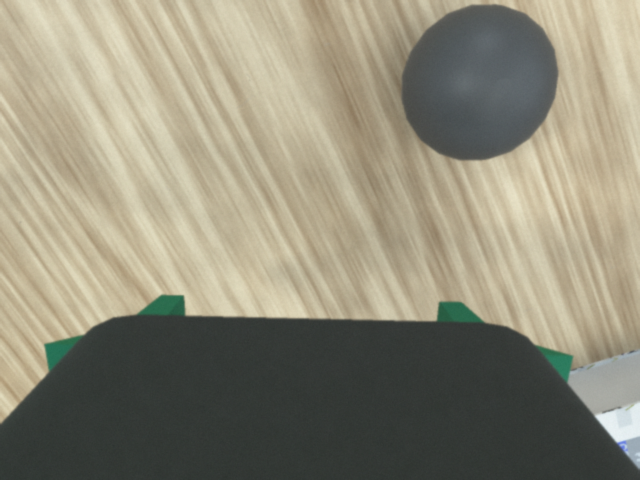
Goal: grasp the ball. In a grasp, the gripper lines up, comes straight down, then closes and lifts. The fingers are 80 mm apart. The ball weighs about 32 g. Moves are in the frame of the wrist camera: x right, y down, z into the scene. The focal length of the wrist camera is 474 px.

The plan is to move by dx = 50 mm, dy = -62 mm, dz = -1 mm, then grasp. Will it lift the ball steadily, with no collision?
Yes.

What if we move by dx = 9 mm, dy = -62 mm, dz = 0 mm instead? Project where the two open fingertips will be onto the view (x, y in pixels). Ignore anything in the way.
(212, 110) and (464, 118)

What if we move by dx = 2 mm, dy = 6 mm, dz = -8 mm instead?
(183, 331) and (449, 337)

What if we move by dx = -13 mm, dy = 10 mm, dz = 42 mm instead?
(182, 317) and (379, 322)

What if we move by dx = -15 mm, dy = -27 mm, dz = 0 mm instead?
(139, 222) and (391, 229)
